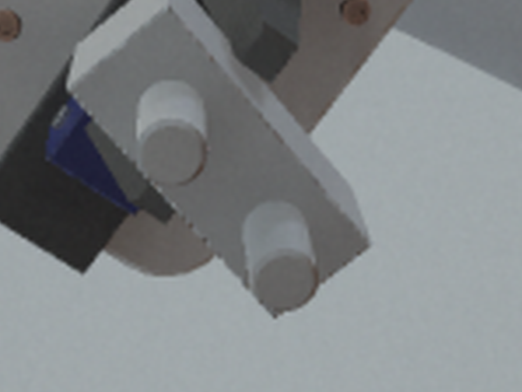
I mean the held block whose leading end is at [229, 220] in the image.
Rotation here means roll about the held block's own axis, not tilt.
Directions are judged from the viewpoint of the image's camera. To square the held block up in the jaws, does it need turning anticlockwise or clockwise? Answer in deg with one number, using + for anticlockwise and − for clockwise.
14

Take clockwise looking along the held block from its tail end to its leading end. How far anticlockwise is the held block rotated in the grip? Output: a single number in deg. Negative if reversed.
14
